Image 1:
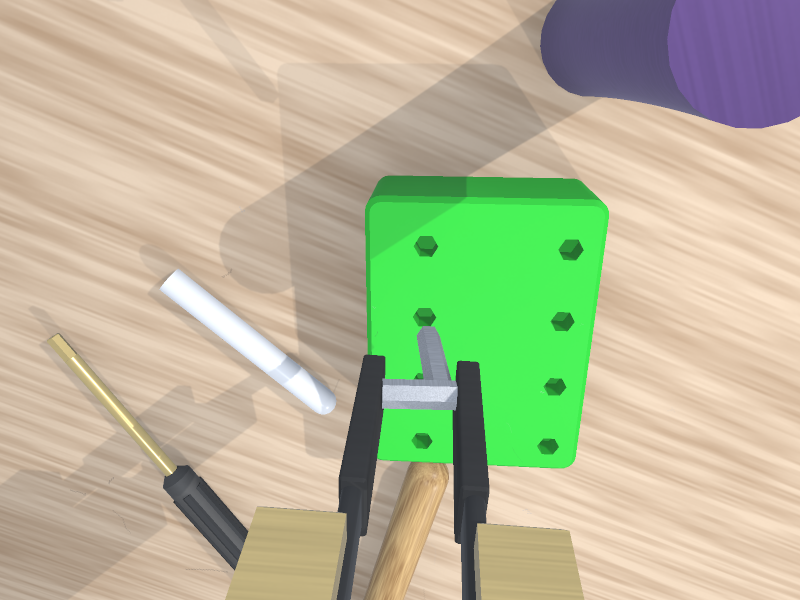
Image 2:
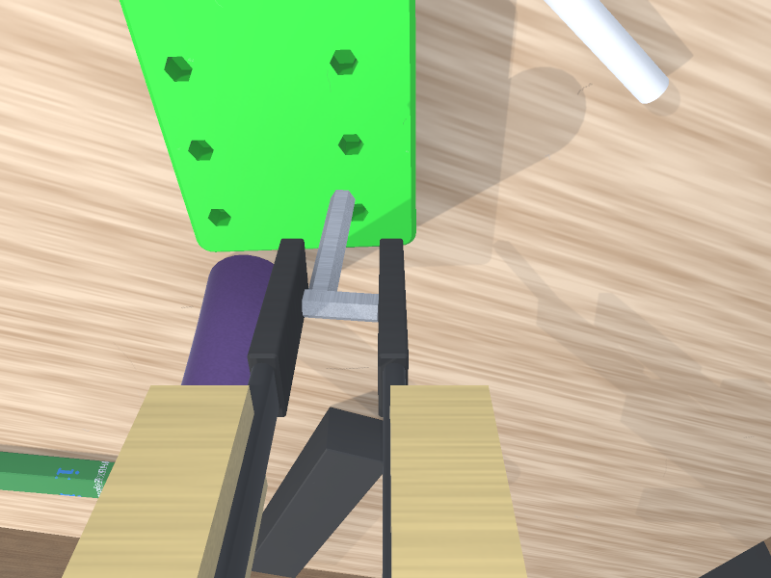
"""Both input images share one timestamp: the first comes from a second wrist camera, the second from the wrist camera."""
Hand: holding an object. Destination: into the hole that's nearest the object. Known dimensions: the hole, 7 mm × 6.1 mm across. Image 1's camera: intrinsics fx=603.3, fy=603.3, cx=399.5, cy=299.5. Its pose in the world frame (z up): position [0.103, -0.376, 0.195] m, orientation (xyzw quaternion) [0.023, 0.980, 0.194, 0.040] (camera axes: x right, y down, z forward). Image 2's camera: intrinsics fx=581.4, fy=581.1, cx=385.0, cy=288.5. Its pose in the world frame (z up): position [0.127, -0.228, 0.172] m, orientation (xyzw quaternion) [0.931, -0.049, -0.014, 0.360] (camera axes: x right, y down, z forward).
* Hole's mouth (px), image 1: [424, 317]
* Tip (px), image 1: [428, 335]
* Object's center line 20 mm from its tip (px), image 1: [434, 365]
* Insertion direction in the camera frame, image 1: [0.07, -0.38, 0.92]
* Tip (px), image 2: [343, 197]
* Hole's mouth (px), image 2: [351, 144]
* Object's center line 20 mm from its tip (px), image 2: [330, 253]
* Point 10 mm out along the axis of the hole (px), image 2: [349, 163]
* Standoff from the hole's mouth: 20 mm
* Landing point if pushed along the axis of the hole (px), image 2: [346, 157]
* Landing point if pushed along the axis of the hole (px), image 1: [429, 306]
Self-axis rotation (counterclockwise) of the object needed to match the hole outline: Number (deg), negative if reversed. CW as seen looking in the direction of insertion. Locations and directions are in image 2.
2
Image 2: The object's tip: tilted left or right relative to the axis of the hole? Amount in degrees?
5 deg right
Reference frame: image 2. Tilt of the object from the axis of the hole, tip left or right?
Right
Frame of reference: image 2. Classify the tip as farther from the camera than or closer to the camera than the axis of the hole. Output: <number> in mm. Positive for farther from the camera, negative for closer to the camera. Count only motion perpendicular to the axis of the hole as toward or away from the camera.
4
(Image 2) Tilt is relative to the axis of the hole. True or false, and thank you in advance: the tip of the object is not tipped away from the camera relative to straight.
True
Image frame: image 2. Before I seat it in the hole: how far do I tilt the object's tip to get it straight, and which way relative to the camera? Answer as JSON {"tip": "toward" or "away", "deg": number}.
{"tip": "away", "deg": 6}
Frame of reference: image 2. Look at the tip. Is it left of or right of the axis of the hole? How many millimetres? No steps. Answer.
1 mm left
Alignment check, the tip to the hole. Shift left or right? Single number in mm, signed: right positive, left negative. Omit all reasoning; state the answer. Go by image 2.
1
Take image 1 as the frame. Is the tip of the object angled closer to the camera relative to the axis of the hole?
No
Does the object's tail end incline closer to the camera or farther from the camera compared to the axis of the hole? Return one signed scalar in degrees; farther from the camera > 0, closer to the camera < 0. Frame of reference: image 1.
-5
